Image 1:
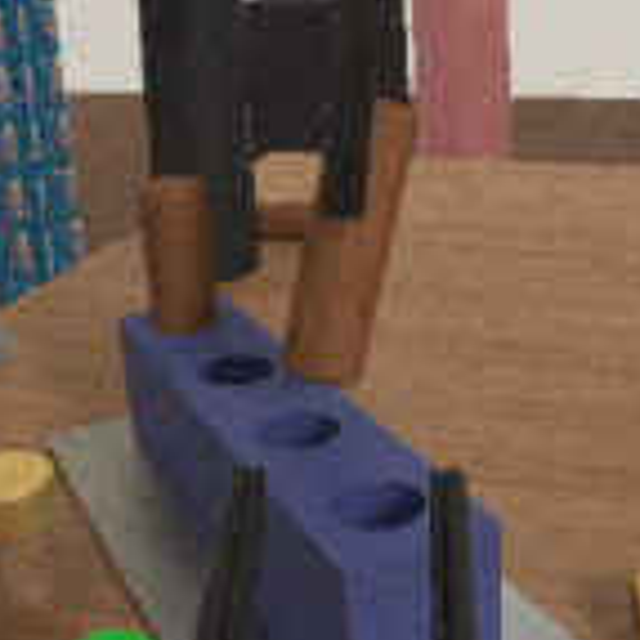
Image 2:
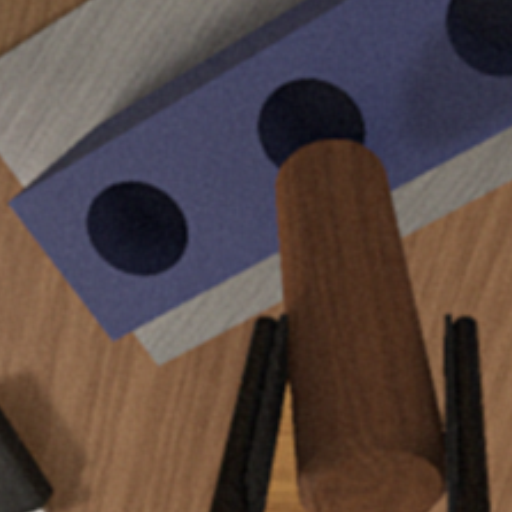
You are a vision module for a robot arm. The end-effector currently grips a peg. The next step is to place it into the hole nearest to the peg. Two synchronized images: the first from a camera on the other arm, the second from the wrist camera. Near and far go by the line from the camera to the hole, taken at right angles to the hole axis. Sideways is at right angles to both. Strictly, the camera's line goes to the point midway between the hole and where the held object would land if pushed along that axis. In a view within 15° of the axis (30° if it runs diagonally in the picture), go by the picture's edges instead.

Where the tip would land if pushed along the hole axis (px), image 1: (322, 418)
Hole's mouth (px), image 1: (297, 429)
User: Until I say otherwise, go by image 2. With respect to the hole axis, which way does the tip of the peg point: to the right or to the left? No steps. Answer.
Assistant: Left
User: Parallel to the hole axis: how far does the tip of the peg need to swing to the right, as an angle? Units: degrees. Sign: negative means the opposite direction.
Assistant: 19
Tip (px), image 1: (318, 377)
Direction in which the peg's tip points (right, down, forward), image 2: [-0.16, -0.54, 0.83]
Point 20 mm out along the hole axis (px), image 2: (291, 165)
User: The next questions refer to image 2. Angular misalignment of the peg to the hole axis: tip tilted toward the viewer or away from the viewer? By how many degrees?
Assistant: 7° toward
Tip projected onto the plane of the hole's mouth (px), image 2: (340, 158)
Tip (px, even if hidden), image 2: (330, 180)
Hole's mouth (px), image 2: (311, 130)
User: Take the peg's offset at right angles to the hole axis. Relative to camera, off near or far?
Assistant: Far
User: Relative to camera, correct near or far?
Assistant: Near
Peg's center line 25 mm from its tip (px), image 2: (343, 263)
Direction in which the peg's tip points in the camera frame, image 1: [-0.22, 0.97, 0.07]
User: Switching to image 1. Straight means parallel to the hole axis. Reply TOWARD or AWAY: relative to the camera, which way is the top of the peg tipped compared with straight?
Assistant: AWAY
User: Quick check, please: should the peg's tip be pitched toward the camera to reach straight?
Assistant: No
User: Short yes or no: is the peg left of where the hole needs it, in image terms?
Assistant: No
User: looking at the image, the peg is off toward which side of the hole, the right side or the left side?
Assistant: the right side
